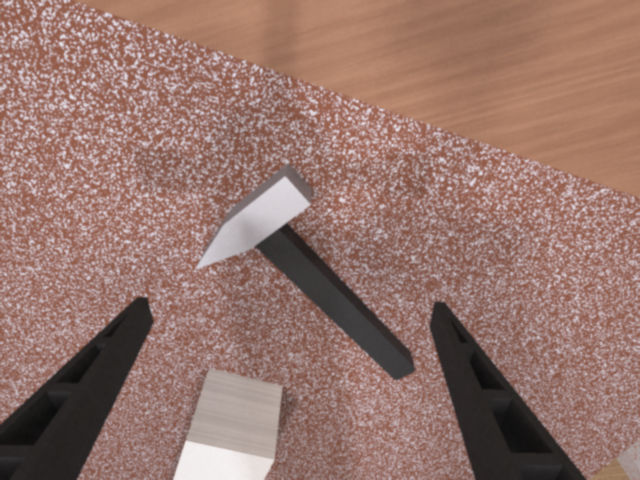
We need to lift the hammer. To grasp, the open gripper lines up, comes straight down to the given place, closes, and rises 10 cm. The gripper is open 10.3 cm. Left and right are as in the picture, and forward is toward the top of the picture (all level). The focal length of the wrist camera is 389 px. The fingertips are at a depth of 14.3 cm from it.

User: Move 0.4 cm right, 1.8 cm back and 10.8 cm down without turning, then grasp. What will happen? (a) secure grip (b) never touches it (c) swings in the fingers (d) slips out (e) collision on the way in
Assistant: e
